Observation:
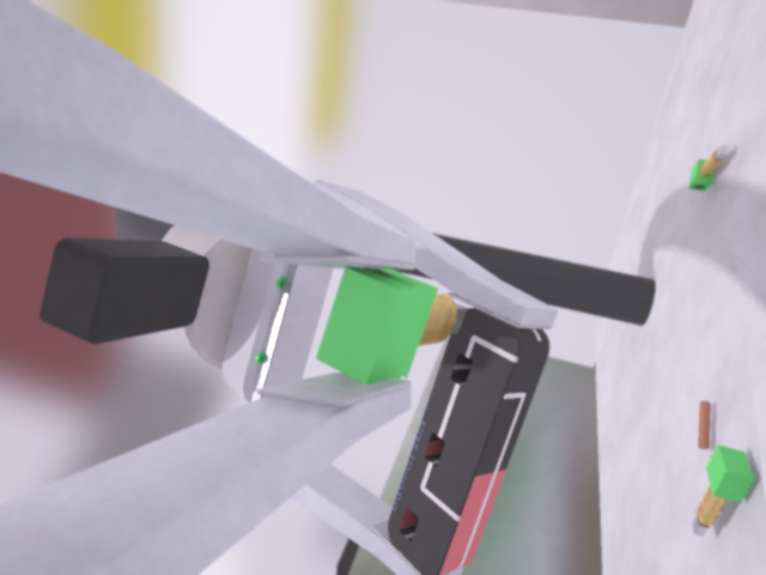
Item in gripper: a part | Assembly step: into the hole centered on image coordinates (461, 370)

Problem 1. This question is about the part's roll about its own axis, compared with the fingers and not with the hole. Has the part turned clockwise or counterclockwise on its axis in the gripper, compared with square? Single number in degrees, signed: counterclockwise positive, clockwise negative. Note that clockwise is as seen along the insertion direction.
-19
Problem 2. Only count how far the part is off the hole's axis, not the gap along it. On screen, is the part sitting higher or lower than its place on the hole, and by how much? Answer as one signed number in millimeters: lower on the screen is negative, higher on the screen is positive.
+15 mm
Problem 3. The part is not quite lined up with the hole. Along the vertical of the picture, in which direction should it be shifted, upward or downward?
Downward
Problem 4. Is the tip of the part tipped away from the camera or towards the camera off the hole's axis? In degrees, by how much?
away, 19°
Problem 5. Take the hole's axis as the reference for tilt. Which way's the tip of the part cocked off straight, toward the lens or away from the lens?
Away
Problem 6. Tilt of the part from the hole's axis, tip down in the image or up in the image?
up
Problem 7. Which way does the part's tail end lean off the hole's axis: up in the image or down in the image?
down
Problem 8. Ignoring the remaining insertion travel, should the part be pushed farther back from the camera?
Yes.
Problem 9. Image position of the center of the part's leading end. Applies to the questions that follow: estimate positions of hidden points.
(454, 317)
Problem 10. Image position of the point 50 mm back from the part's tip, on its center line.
(371, 324)
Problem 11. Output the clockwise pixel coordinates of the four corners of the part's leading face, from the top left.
(451, 301), (467, 307), (458, 333), (442, 326)
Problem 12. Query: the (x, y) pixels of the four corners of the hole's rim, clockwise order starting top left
(458, 352), (473, 360), (464, 388), (449, 379)
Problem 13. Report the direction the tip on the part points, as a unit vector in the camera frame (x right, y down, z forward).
[0.47, 0.02, 0.88]
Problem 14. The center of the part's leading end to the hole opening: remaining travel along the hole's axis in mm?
6 mm
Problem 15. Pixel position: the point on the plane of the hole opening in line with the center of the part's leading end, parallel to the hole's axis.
(467, 318)
